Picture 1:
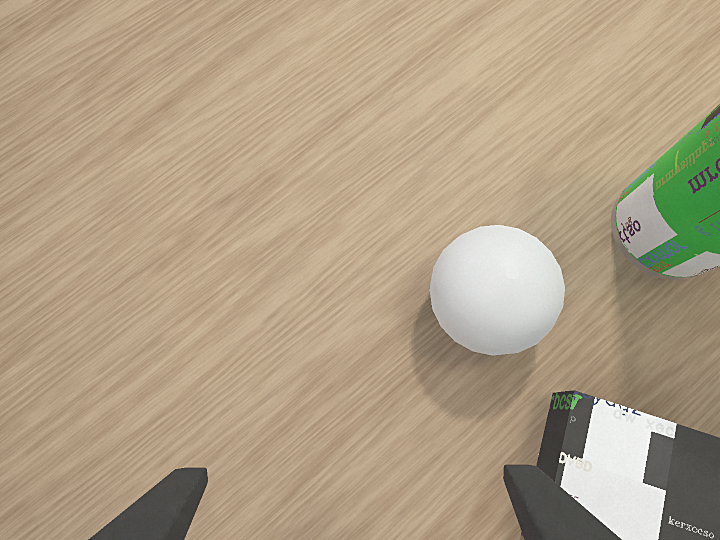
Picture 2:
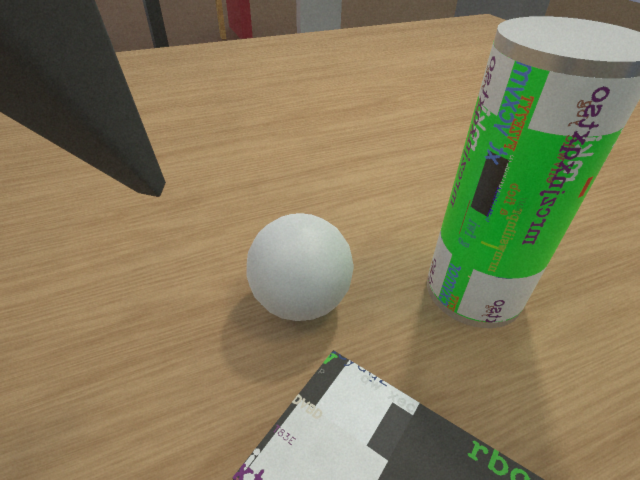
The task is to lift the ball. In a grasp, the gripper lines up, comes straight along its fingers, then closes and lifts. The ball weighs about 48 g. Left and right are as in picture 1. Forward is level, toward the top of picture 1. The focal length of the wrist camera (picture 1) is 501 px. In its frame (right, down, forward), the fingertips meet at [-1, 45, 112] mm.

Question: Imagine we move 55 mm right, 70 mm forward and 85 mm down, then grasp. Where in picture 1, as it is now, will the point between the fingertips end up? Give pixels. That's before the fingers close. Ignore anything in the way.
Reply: [492, 273]

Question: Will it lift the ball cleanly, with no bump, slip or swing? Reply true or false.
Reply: true
